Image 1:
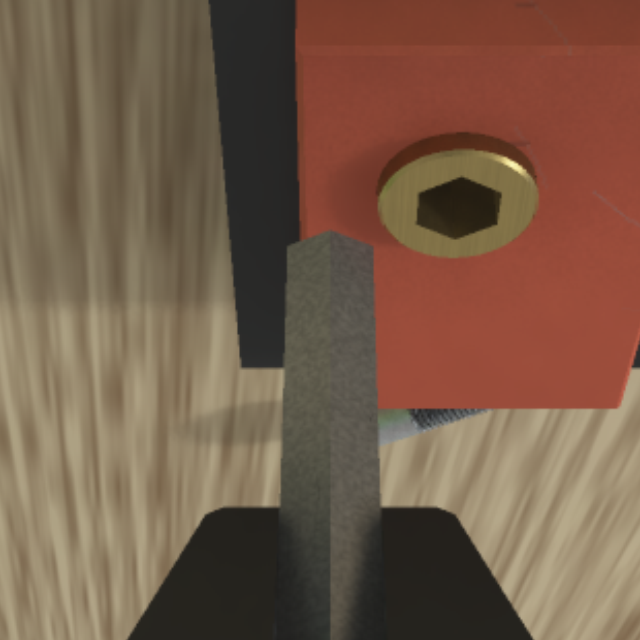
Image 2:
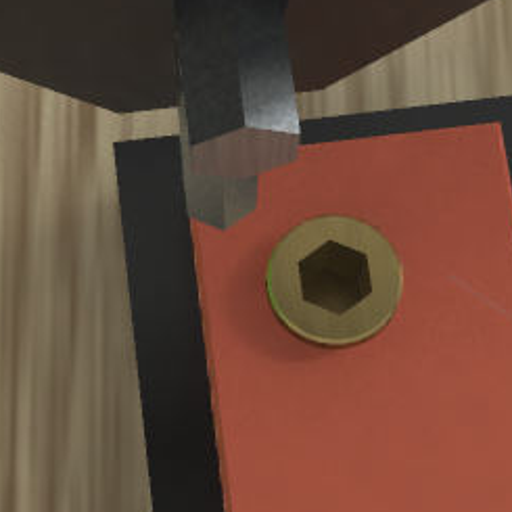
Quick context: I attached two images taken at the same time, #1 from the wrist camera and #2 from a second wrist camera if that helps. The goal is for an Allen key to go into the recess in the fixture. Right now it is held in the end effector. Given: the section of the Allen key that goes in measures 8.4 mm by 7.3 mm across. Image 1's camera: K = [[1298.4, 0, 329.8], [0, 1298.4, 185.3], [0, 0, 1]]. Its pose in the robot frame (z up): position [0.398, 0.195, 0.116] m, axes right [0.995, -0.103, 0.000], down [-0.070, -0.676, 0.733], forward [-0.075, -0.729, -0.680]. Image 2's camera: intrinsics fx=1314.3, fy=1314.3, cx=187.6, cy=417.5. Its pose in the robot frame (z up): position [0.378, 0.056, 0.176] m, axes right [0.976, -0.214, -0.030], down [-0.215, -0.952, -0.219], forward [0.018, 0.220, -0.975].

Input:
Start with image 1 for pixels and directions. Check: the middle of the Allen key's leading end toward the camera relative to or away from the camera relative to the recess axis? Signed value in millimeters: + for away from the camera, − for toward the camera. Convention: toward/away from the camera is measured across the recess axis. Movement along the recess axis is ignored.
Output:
-7.6
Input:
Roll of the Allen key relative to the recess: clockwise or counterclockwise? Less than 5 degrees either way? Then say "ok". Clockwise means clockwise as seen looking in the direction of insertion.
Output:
ok
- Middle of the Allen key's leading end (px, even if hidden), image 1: (330, 257)
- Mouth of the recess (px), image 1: (458, 208)
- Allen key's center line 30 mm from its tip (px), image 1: (330, 582)
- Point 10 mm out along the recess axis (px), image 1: (465, 290)
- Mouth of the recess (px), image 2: (335, 277)
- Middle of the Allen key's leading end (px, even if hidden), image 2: (219, 196)
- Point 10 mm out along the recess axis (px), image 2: (342, 247)
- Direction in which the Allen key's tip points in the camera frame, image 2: [0.03, 0.22, 0.98]
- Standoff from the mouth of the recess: 11.6 mm
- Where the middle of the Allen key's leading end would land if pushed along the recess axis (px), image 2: (220, 234)
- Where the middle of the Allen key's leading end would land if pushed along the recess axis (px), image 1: (330, 160)
